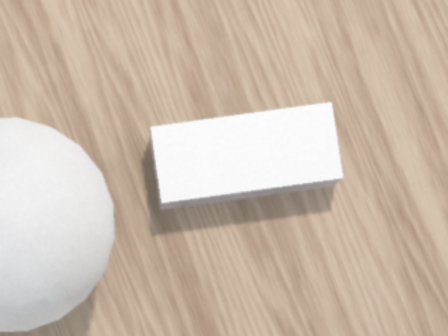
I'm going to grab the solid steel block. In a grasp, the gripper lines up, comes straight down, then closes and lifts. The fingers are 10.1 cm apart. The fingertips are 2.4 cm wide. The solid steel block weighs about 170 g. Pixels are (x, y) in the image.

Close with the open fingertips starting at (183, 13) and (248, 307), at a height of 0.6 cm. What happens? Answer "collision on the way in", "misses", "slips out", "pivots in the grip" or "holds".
holds
